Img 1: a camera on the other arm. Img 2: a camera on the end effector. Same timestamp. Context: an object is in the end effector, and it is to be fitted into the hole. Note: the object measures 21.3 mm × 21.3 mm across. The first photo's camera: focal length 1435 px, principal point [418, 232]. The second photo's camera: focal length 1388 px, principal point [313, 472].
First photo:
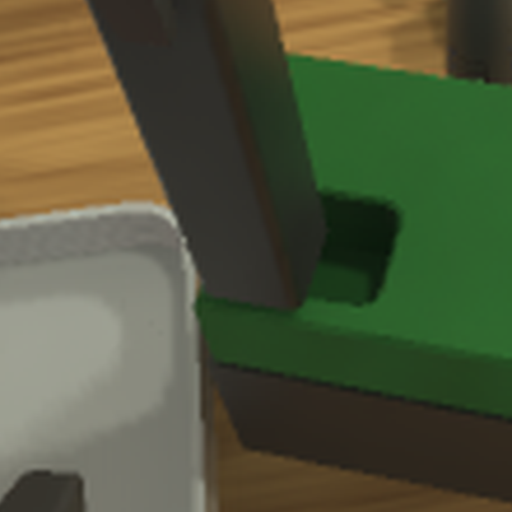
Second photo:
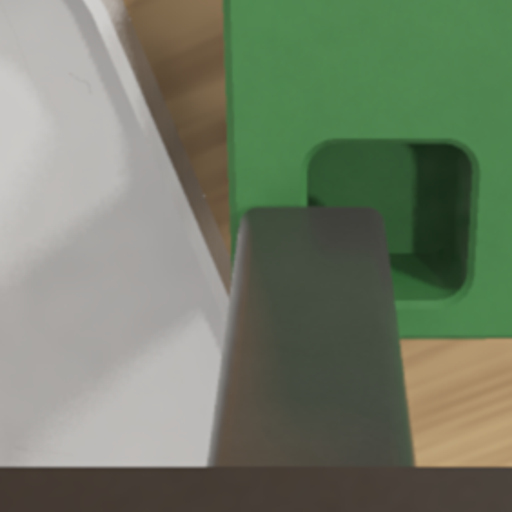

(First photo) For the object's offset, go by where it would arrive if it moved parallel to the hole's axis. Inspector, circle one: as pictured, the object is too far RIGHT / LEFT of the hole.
Left

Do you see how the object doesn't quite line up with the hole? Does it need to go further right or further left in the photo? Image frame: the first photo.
It needs to go further right.

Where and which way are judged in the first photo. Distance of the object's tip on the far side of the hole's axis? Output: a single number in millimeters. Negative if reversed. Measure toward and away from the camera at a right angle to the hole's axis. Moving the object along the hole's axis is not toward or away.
-0.4
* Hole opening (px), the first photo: [330, 245]
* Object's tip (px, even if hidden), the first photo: [265, 258]
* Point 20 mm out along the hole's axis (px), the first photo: [318, 191]
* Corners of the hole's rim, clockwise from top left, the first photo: [290, 186], [403, 205], [373, 307], [256, 286]
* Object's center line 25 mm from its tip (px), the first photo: [244, 191]
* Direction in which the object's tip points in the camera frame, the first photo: [0.07, 0.52, 0.85]
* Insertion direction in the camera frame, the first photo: [0.06, 0.52, 0.85]
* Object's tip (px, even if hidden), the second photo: [312, 273]
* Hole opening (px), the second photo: [388, 226]
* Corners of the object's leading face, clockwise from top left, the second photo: [244, 209], [379, 209], [376, 334], [247, 334]
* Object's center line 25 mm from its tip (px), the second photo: [312, 342]
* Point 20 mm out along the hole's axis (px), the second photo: [396, 274]
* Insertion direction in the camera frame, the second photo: [0.00, -0.48, 0.88]
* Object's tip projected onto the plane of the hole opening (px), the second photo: [312, 269]
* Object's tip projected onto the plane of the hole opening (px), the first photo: [267, 263]
